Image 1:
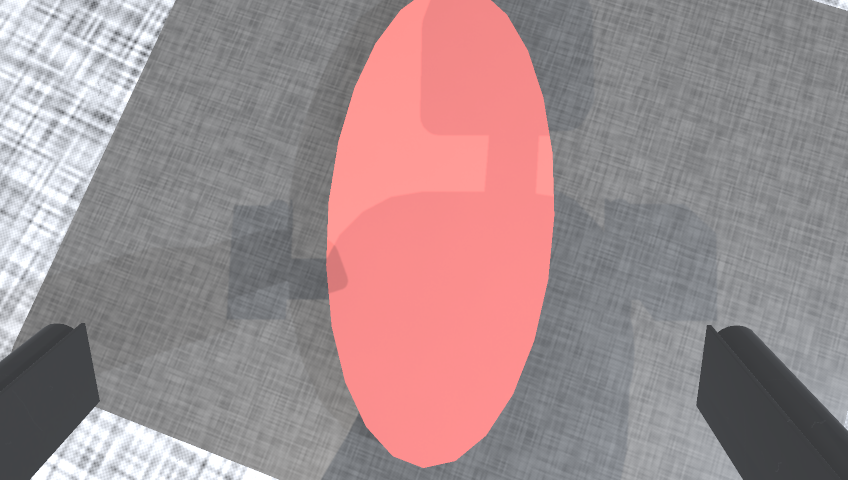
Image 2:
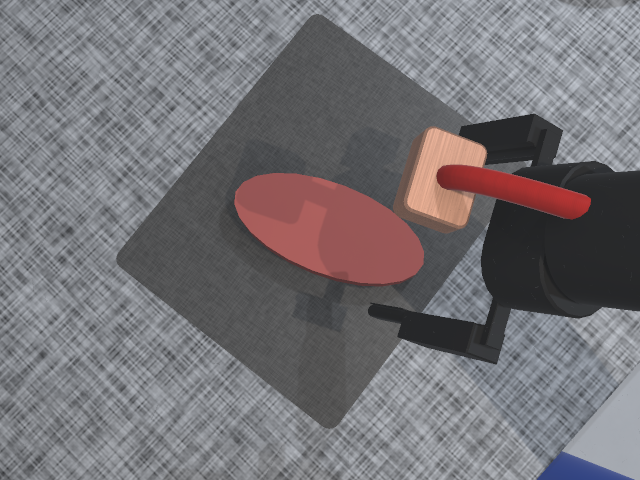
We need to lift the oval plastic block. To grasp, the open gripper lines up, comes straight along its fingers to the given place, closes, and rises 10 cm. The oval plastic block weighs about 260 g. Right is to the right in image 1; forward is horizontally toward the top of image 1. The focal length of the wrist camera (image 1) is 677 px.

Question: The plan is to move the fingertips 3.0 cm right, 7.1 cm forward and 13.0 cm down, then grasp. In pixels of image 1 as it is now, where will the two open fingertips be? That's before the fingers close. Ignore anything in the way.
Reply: (357, 184) and (640, 183)

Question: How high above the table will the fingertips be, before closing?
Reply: 0.8 cm

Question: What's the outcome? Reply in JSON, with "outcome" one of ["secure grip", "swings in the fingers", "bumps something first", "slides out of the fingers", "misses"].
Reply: {"outcome": "bumps something first"}
